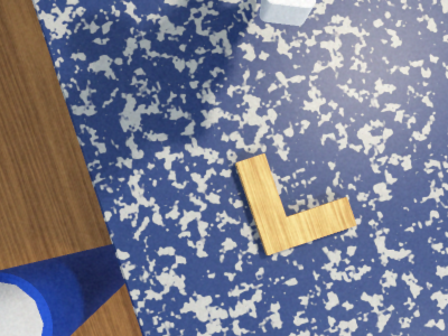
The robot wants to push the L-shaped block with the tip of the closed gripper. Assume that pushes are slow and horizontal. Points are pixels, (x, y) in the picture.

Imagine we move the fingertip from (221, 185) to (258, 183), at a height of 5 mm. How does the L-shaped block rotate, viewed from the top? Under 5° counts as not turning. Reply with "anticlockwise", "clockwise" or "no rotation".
clockwise
